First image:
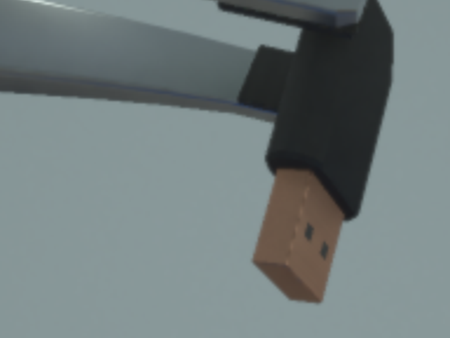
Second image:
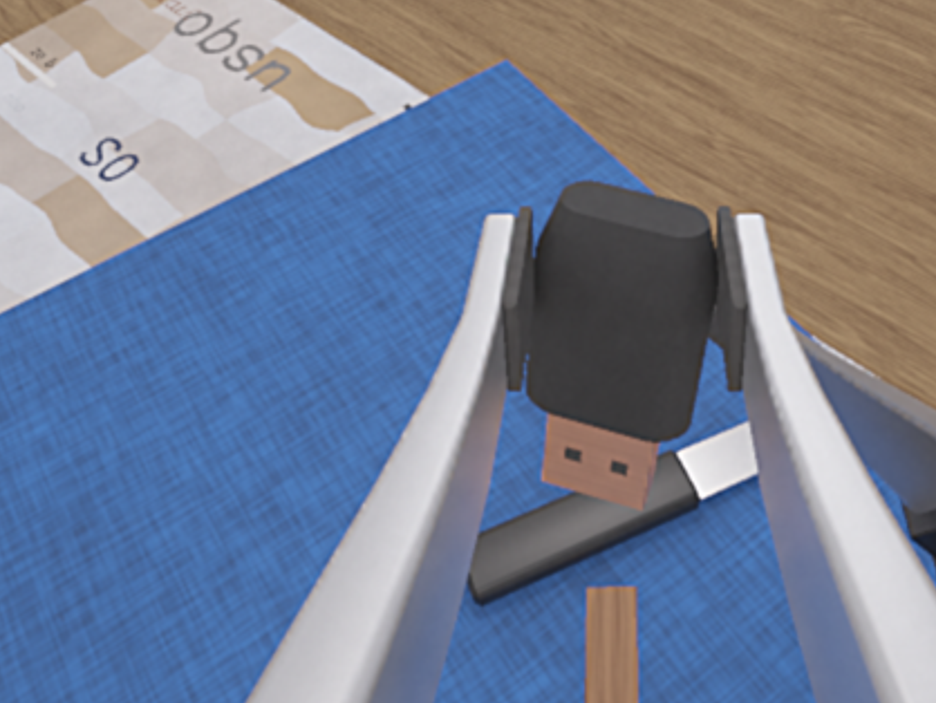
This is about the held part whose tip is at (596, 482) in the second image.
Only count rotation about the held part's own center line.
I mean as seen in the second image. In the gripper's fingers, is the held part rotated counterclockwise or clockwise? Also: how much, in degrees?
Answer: clockwise, 15.7°
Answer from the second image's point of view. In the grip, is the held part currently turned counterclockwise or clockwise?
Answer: clockwise
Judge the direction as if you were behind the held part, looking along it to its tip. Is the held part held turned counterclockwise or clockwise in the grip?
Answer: clockwise
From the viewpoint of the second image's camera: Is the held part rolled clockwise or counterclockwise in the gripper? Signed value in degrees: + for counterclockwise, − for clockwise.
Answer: -15.7
